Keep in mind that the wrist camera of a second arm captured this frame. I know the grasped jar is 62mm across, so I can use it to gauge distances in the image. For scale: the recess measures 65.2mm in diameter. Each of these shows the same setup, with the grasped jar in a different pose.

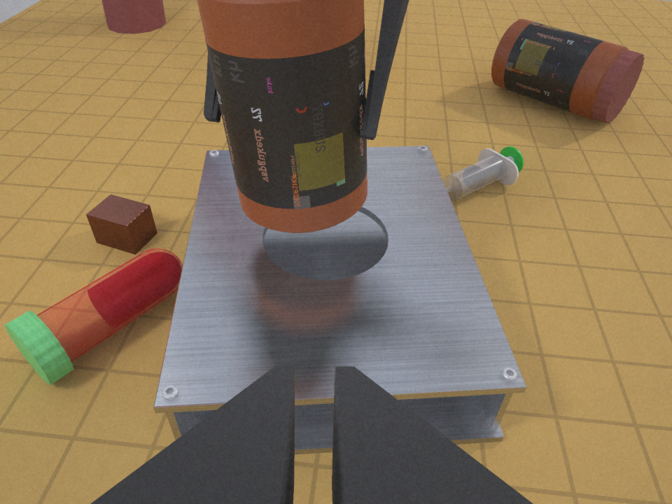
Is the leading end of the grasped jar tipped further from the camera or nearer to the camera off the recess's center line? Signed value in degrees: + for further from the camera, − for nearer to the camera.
-1
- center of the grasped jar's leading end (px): (304, 195)
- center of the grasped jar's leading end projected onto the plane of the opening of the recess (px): (305, 233)

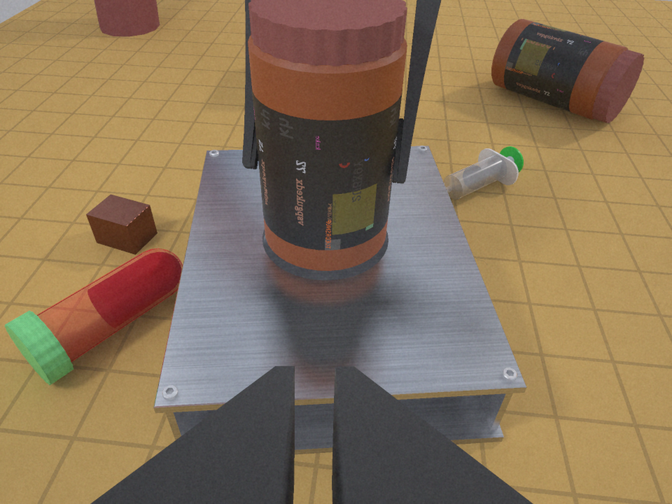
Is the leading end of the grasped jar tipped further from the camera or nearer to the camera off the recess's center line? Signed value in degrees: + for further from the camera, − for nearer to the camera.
0
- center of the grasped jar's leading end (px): (325, 231)
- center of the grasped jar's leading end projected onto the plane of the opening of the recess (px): (325, 235)

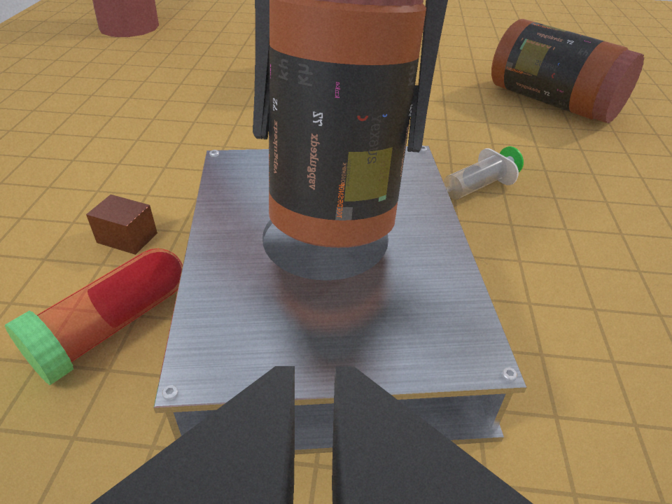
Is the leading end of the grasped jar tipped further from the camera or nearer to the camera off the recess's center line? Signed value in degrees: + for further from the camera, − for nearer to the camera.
-11
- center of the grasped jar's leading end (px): (332, 217)
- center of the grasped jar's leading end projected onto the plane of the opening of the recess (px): (331, 240)

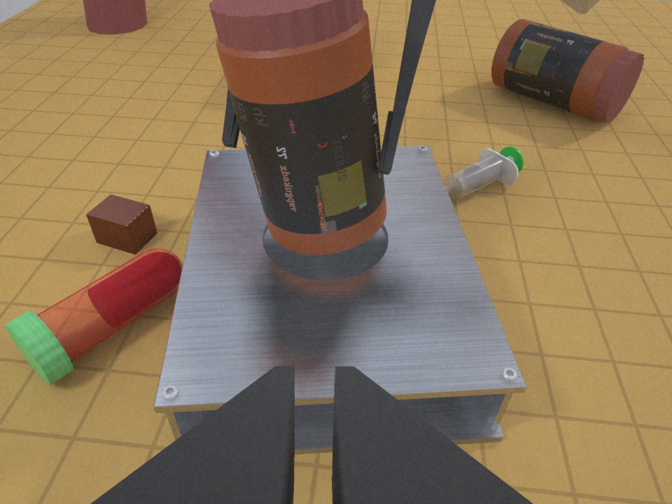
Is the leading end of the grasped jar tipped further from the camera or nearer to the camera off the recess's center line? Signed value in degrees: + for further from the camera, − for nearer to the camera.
-1
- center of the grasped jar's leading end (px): (327, 218)
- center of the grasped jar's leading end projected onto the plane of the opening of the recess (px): (327, 226)

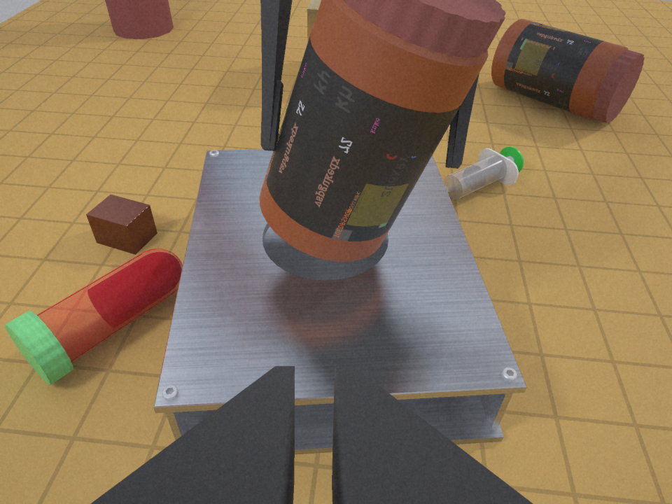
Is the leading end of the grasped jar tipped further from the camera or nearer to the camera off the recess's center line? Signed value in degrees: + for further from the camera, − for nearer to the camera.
+3
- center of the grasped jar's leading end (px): (322, 215)
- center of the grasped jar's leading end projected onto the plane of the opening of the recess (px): (322, 249)

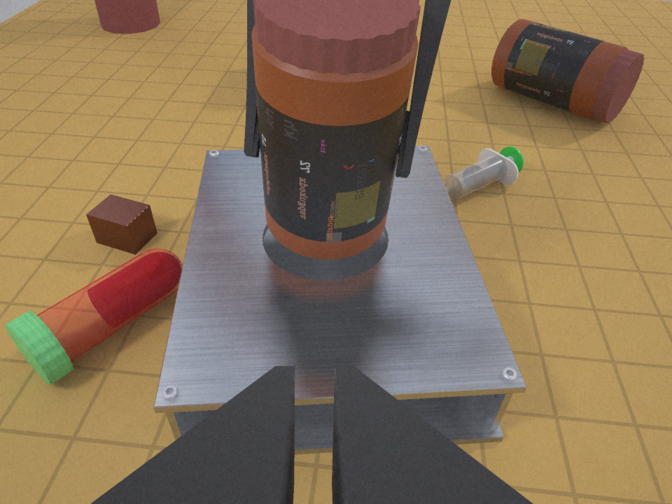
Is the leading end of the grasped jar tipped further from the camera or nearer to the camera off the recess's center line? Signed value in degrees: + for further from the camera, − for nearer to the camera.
+9
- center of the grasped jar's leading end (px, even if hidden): (326, 215)
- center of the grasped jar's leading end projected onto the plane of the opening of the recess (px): (325, 228)
